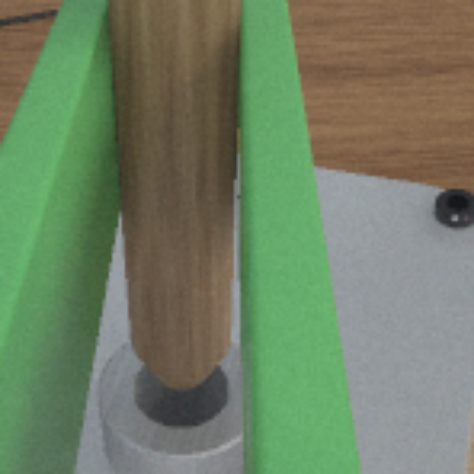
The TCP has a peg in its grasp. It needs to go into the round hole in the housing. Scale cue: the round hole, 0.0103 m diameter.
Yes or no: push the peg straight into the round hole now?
Yes. It's lined up and straight, so slide it straight in.
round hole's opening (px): [181, 388]
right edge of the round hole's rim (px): [229, 387]
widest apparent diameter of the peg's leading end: 48 px
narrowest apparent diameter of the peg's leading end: 37 px
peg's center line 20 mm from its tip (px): [178, 245]
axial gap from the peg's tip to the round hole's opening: 3 mm
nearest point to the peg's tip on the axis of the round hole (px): [180, 370]
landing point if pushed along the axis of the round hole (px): [182, 388]
